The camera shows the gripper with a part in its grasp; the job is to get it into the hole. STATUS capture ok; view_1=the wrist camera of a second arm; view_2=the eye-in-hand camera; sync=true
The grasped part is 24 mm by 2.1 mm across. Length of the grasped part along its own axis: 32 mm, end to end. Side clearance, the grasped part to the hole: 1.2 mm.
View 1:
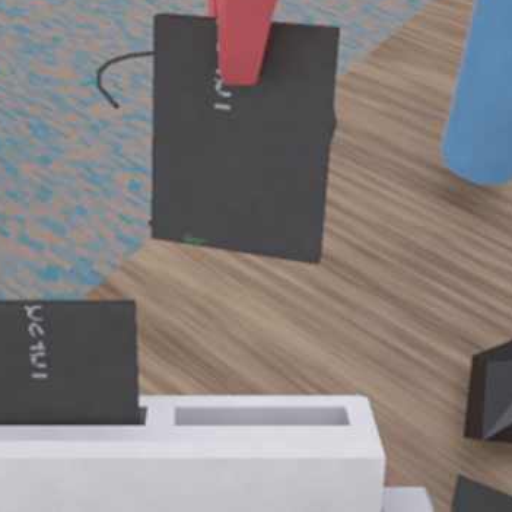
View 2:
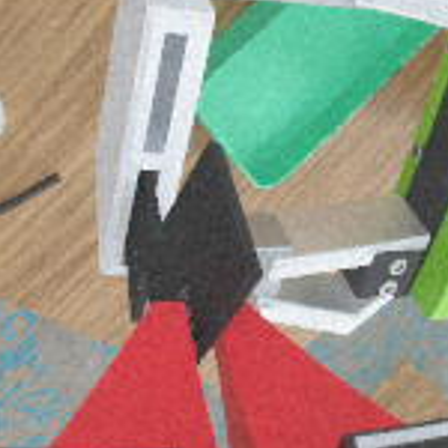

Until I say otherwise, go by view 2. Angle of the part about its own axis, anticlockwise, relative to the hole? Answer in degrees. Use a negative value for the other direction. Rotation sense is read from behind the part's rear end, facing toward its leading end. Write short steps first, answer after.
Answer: Across its leading end, its midline runs from (174, 198) to (186, 202)
Matched to the hole, that would run from (174, 199) to (187, 200)
So it's rolled about 16° clockwise
Final answer: -16

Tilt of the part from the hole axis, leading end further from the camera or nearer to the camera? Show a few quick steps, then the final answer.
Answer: Leading end at (180, 200)
30 mm back along its center line: (206, 330)
If it were straight, that would be at (208, 336)
The difference has a component of 5.9 px nearer to the camera
At about 5.06 px/mm, that's 5.9 / 5.06 = 1.2 mm
Its rear end leans asin(1.2 / 30) = 2° that way, so its leading end points further from the camera
Final answer: further

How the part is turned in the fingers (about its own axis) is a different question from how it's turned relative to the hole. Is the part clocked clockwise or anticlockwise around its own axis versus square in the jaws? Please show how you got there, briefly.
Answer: Across its leading end, its midline runs from (174, 198) to (186, 202)
Square in the fingers, that would run from (174, 200) to (187, 200)
So it's rolled about 23° clockwise
Final answer: clockwise

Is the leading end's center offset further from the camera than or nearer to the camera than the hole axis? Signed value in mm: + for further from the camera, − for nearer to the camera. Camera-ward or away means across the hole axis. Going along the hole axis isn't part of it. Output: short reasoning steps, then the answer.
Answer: View 2: leading end at (180, 200), hole at (164, 96)
View 1: leading end at (234, 249), hole at (261, 415)
Let g be the gap along the axis, d the offset away from view 2's camera, and s the offset to the right in view 2
s ≈ -1.2 mm
In view 2 it looks 17.1 mm out along the axis: 0.48 g + 0.87 d + 0.01 s = 17.1
In view 1 it looks 21.4 mm out along the axis: 0.78 g - 0.27 d - 0.57 s = 21.4
Solving: g = 28.0 mm, d = 4.2 mm
Final answer: 4.2
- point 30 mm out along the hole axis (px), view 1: (264, 234)
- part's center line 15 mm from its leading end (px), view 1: (239, 146)
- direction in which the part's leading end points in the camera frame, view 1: [-0.04, 0.96, 0.27]
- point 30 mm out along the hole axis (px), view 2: (185, 186)
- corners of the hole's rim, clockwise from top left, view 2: (165, 32), (188, 35), (164, 154), (142, 152)
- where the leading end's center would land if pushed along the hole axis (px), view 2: (162, 115)
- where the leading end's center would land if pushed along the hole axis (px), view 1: (233, 417)
